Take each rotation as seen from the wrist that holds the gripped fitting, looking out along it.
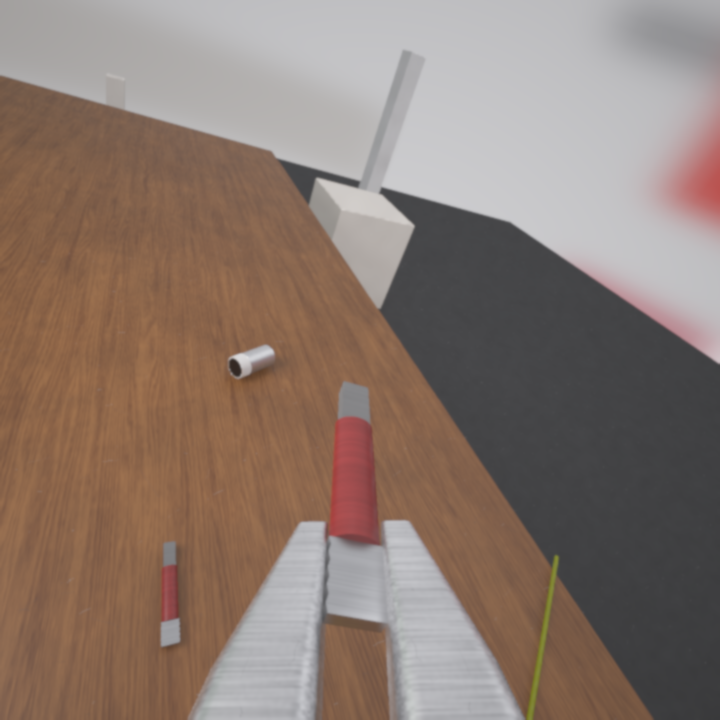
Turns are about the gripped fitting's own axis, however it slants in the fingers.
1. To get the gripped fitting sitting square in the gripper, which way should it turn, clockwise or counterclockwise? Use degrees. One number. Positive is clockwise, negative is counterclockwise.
-19
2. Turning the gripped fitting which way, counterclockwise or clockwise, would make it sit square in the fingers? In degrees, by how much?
19° counterclockwise
